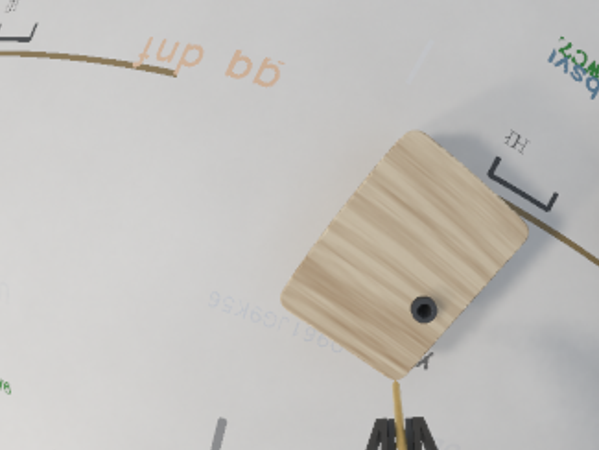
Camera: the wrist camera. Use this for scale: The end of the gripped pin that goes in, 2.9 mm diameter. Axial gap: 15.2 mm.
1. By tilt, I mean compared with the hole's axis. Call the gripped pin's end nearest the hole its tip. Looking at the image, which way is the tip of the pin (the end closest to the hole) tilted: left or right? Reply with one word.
right

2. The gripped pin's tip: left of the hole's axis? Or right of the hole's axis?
Left

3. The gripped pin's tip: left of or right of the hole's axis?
Left

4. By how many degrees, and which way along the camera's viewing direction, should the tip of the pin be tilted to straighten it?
2.6° toward the camera

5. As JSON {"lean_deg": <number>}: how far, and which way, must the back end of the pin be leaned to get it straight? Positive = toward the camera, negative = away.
{"lean_deg": -2.6}

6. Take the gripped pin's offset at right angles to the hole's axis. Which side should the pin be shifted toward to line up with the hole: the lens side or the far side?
the lens side

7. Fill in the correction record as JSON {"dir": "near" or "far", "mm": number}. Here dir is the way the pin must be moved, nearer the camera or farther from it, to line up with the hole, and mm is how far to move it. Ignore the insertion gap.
{"dir": "near", "mm": 17}
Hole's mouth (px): (424, 311)
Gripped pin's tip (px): (395, 380)
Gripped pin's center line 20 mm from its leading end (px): (397, 407)
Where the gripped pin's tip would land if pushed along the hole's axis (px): (392, 362)
